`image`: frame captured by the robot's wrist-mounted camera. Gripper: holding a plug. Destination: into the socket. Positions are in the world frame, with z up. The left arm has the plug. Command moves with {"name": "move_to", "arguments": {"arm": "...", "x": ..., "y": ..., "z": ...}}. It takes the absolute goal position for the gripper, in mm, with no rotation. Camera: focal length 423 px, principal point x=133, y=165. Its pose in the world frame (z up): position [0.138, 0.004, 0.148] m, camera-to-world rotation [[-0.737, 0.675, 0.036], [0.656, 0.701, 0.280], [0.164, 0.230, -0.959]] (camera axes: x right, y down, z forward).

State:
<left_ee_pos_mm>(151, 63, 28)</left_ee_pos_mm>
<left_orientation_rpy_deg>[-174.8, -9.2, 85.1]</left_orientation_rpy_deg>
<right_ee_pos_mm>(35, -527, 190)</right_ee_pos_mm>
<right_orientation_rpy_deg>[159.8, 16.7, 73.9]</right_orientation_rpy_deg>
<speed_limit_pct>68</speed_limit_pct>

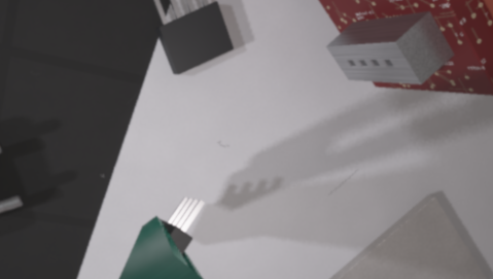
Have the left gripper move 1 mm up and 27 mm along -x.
{"name": "move_to", "arguments": {"arm": "left", "x": 124, "y": 63, "z": 29}}
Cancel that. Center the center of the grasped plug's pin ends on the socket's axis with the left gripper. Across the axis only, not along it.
{"name": "move_to", "arguments": {"arm": "left", "x": 151, "y": 65, "z": 34}}
